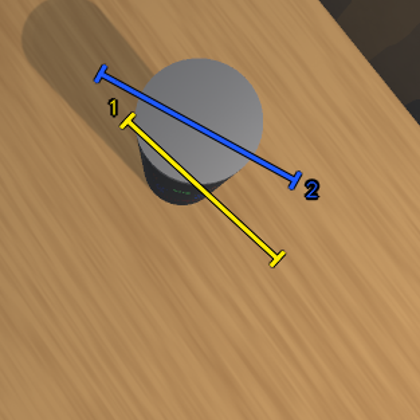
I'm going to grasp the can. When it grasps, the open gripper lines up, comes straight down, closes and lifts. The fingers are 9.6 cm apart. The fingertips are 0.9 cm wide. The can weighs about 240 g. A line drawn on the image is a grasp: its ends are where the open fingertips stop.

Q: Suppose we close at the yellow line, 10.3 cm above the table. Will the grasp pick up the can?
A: No.
